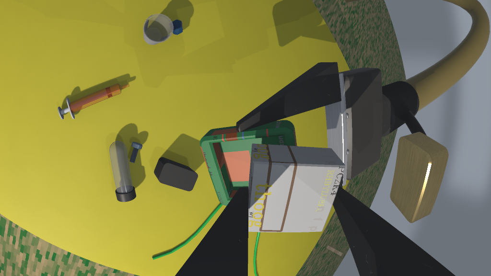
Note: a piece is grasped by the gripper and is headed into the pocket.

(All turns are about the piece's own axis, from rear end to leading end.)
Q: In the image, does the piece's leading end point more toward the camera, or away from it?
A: Away

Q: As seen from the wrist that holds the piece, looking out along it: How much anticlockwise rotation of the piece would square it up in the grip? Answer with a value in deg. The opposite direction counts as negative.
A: 4

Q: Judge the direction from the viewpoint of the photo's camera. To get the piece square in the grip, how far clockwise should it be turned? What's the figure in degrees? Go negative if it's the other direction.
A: -4
